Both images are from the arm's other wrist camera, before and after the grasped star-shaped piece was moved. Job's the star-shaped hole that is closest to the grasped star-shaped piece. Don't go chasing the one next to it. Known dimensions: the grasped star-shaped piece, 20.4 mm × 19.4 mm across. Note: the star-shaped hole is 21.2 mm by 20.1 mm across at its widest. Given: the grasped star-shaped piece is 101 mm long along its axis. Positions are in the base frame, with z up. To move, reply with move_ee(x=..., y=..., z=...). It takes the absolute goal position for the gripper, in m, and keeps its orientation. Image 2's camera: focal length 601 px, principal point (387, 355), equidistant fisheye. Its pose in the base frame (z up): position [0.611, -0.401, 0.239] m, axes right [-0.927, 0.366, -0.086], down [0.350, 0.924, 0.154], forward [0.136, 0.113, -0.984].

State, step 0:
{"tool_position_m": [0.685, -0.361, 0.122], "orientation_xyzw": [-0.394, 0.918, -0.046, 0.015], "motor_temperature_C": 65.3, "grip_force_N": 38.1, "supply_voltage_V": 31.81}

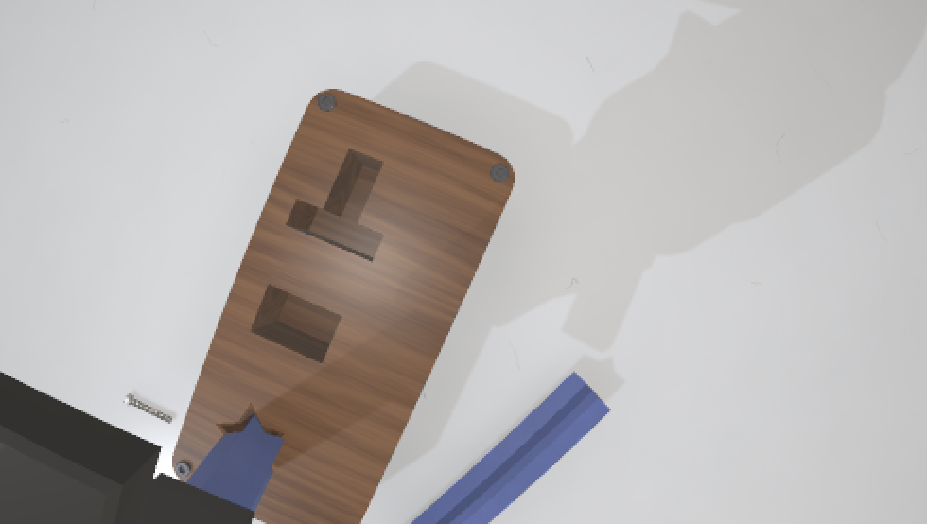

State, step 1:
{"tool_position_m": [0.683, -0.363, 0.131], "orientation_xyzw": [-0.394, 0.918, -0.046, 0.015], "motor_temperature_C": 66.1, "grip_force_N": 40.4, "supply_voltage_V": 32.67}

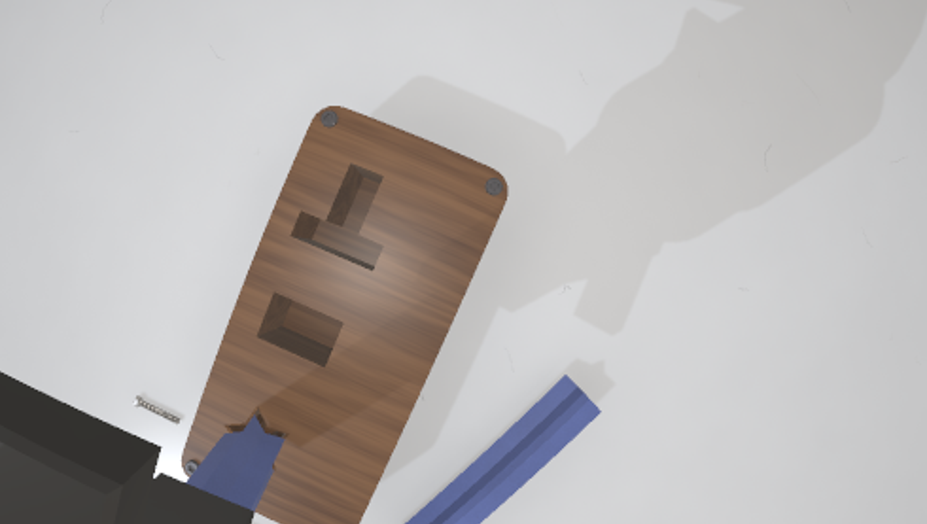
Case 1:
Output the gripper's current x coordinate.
0.683
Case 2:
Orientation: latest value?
[-0.394, 0.918, -0.046, 0.015]
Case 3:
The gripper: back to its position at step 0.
move_ee(x=0.685, y=-0.361, z=0.122)
